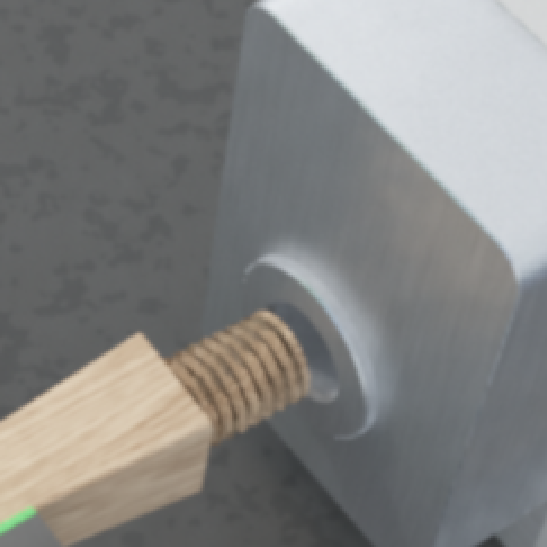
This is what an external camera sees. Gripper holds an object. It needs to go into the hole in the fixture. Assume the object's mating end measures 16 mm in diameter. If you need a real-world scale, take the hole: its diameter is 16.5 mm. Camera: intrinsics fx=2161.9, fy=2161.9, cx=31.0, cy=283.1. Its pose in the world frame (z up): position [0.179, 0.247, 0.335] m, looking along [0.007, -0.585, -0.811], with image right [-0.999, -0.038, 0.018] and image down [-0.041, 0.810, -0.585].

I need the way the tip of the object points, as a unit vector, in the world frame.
[-0.83, -0.56, -0.02]
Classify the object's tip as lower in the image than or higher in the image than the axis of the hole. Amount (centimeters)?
higher, 0.11 cm
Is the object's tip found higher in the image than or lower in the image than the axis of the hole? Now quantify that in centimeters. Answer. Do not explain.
higher, 0.11 cm
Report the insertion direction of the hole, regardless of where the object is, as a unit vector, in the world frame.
[-0.81, -0.59, 0.00]
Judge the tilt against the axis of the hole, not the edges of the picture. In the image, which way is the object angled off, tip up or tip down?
Tip down
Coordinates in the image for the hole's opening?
(301, 351)
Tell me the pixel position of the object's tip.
(281, 354)
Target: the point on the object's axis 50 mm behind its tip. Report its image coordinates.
(14, 493)
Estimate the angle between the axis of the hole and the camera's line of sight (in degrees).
65 degrees
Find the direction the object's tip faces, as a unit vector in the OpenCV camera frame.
[0.85, -0.41, 0.34]
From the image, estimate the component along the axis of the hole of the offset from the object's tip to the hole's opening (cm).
0.31 cm
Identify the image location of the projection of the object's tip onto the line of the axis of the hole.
(286, 360)
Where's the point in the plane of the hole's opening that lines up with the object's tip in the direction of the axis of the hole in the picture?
(297, 345)
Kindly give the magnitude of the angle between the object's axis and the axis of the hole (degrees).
2 degrees
